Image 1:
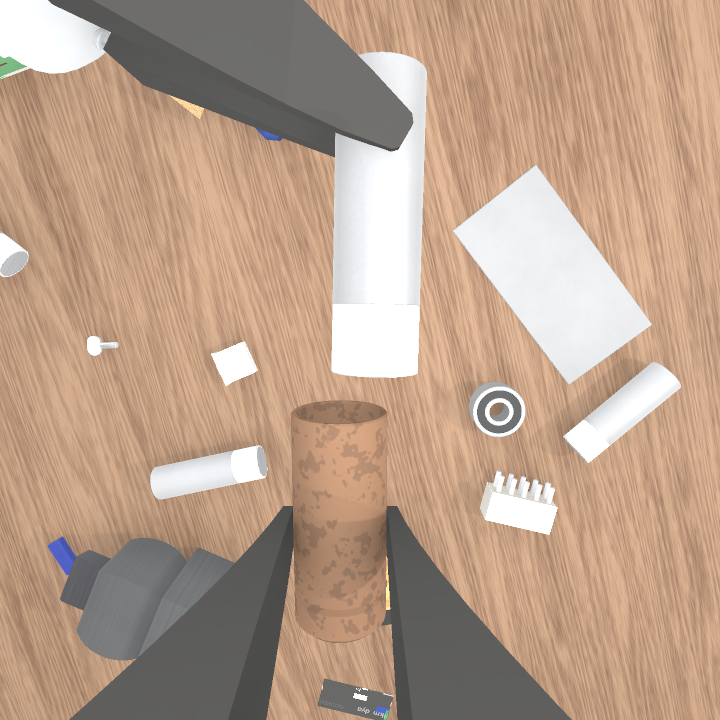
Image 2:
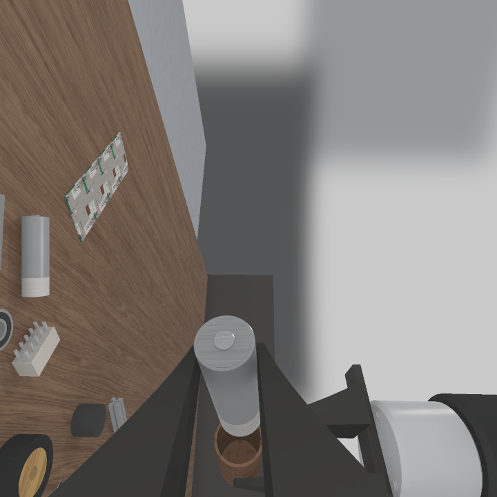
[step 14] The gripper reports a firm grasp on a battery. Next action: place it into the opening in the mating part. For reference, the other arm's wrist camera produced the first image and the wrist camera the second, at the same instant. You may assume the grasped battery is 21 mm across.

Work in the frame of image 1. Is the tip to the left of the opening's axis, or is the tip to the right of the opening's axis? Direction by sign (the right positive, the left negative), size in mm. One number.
8.7
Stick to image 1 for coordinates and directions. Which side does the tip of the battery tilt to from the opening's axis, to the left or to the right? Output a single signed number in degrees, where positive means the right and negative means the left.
-1
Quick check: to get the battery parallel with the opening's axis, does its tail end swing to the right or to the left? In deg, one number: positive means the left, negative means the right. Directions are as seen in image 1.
1
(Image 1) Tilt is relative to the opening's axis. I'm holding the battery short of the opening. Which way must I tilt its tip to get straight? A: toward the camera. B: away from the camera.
B
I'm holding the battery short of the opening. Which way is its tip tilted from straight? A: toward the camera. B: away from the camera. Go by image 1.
A
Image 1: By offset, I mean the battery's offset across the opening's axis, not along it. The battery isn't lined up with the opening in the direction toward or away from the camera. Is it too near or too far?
Too near
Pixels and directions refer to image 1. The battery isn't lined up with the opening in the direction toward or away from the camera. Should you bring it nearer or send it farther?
Farther
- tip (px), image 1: x=374, y=372
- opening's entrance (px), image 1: x=339, y=411
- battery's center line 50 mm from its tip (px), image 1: x=379, y=162
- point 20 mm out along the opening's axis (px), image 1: x=338, y=331
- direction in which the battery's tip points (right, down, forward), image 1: [-0.02, 1.00, 0.09]
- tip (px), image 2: x=240, y=413
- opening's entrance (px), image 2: x=238, y=438
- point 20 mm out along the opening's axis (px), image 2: x=238, y=426
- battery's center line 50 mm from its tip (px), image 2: x=230, y=367
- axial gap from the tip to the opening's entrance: 9.9 mm
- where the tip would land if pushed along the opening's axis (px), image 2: x=241, y=419
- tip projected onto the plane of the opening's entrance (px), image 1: x=374, y=412
